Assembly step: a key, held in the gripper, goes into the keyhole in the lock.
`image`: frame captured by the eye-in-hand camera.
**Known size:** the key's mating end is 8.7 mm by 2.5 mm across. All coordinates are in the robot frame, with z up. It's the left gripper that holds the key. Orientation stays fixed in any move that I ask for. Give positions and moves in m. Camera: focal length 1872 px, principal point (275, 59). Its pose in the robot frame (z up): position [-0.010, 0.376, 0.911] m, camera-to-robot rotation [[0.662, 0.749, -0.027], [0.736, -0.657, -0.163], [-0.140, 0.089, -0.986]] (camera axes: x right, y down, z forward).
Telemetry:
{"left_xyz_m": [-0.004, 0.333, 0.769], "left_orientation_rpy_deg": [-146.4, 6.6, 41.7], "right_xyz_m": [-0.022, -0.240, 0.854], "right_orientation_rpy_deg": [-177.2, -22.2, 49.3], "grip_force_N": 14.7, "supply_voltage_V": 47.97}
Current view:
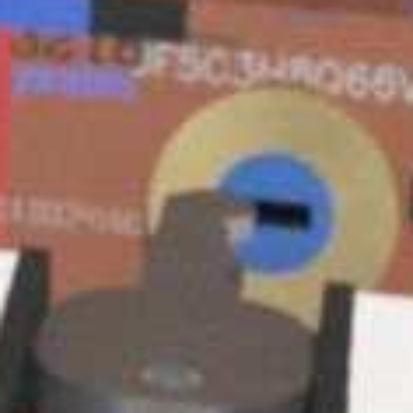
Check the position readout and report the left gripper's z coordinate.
0.769 m
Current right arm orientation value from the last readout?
[-177.2, -22.2, 49.3]
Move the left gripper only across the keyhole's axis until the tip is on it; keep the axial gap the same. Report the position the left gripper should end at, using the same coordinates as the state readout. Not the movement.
[0.002, 0.327, 0.769]
